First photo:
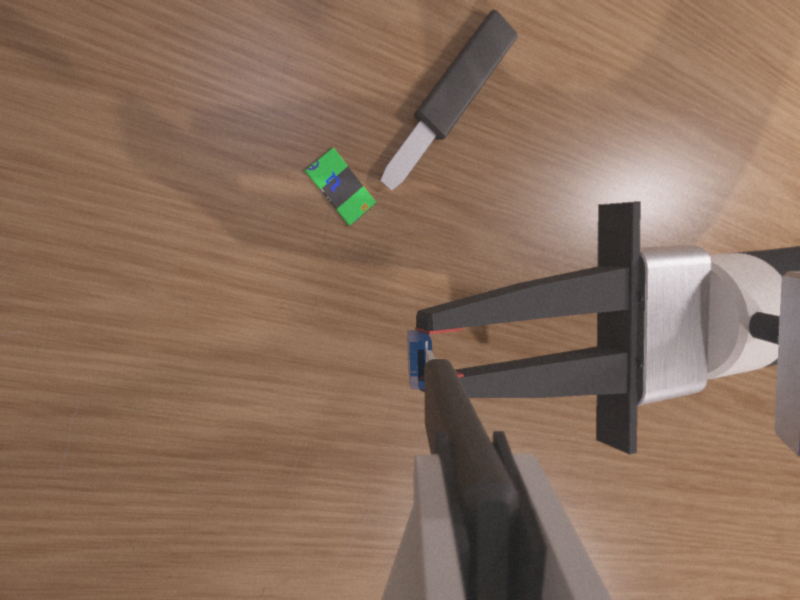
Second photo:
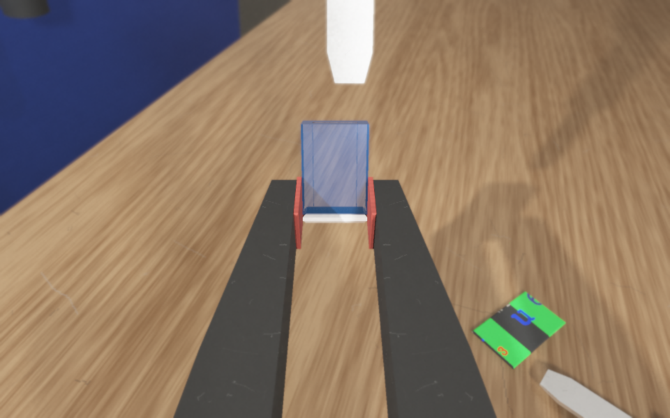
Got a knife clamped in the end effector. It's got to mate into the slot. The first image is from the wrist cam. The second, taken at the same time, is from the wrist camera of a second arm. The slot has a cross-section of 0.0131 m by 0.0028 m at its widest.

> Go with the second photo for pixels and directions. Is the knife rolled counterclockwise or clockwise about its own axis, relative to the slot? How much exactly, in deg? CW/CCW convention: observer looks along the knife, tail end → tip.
clockwise, 1°
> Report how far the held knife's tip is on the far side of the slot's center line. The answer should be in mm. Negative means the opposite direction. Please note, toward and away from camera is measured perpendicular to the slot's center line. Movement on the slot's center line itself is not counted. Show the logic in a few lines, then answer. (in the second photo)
The second photo: tip at [349, 82], slot at [335, 122]
The first photo: tip at [427, 361], slot at [421, 365]
Let g be the gap along the axis, d the offset away from the second photo's camera, and s the offset to the right in the second photo
s ≈ 4.1 mm
In the second photo it looks 10.9 mm out along the axis: 0.99 g + 0.12 d = 10.9
In the first photo it looks 2.6 mm across the axis (right is positive): -0.97 d + 0.23 s = 2.6
Solving: g = 11.2 mm, d = -1.7 mm
Final answer: -1.7
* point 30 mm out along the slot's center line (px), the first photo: [426, 385]
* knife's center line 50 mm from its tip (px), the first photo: [440, 400]
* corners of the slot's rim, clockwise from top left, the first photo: [417, 349], [424, 349], [425, 381], [418, 381]
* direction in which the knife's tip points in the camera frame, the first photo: [-0.03, -0.12, 0.99]
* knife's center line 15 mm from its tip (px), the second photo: [349, 25]
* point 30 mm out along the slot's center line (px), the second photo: [335, 10]
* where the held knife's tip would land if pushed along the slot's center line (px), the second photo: [349, 123]
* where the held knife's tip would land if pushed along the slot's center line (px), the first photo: [425, 355]
